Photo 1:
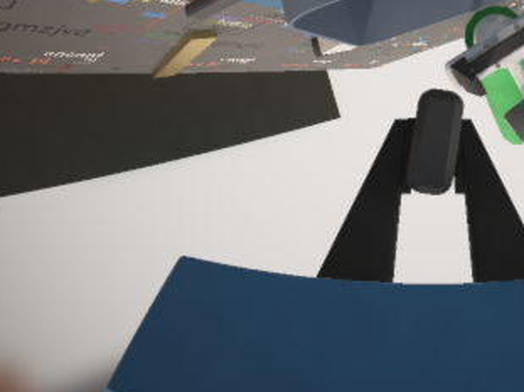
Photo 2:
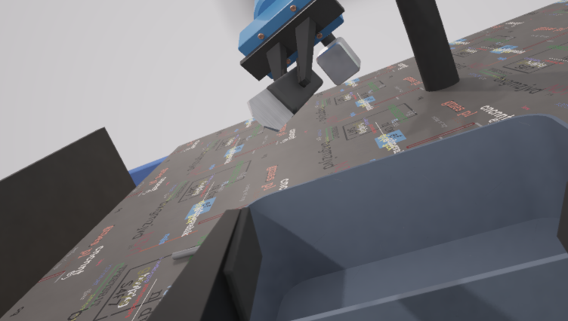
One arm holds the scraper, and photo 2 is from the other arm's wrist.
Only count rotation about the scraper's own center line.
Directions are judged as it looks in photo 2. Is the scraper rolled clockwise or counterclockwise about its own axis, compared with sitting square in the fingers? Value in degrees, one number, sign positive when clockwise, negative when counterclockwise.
-8
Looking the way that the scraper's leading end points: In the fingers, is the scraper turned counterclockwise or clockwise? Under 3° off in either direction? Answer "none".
Clockwise
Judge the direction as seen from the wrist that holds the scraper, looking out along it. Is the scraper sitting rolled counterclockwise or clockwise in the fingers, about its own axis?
Clockwise
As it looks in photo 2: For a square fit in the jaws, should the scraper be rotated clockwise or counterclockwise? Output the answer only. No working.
Clockwise
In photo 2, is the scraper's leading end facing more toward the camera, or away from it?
Toward
